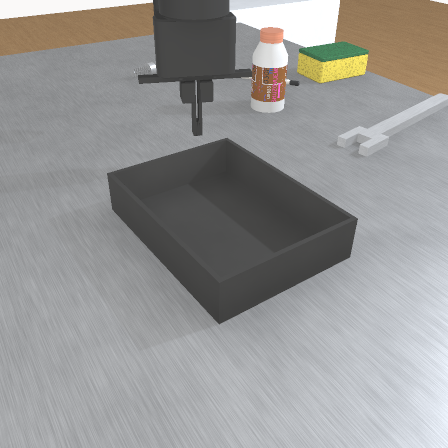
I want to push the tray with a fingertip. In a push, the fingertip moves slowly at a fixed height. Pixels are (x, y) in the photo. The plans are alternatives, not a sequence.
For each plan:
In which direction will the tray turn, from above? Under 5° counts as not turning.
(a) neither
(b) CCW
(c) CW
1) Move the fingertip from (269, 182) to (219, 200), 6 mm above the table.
b
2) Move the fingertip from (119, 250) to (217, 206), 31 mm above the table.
a
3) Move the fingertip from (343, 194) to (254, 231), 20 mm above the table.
c
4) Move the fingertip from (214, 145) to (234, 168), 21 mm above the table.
c
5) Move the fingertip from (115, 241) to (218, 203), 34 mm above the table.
a
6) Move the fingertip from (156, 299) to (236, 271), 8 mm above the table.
b
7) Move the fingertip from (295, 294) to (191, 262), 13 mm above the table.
c
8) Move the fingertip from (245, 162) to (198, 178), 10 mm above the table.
b
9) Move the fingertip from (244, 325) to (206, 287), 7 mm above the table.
c
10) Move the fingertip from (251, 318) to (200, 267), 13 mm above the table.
c
